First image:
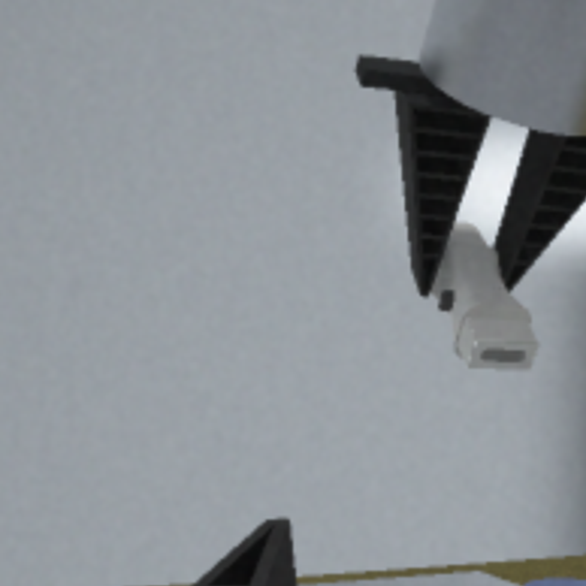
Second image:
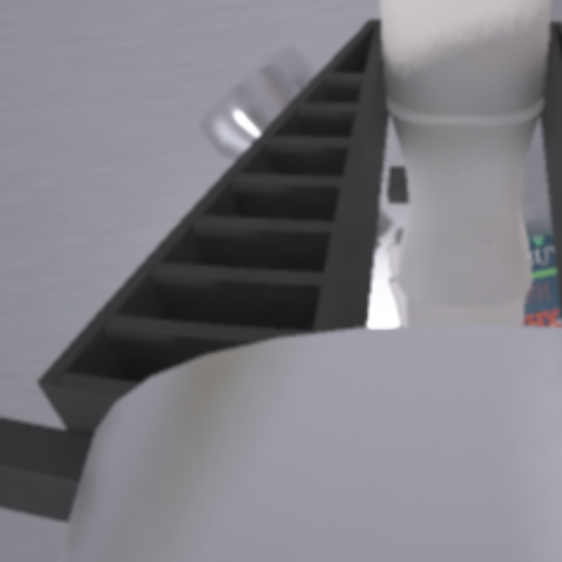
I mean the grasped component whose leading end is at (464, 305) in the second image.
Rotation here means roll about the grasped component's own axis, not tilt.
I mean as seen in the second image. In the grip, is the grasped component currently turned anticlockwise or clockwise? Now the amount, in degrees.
0°
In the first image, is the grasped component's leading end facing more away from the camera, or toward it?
Toward
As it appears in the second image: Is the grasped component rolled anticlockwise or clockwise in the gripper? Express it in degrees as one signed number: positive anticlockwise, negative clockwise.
0
